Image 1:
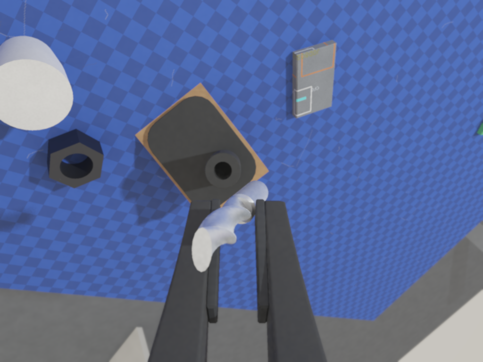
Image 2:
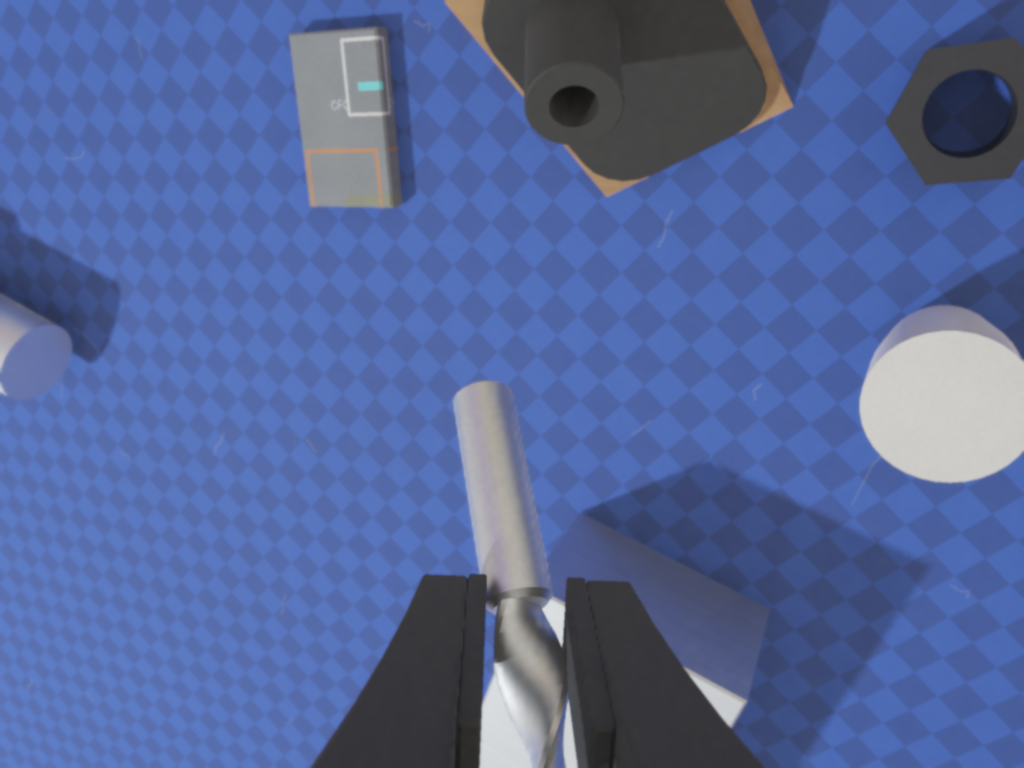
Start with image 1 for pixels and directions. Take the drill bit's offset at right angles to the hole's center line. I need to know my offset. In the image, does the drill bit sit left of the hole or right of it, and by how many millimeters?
Right of it, 14.3 mm
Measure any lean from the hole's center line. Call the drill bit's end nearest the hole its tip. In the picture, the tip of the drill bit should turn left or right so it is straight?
left
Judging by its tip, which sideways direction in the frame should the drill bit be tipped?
Left
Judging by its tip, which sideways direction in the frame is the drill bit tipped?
Right
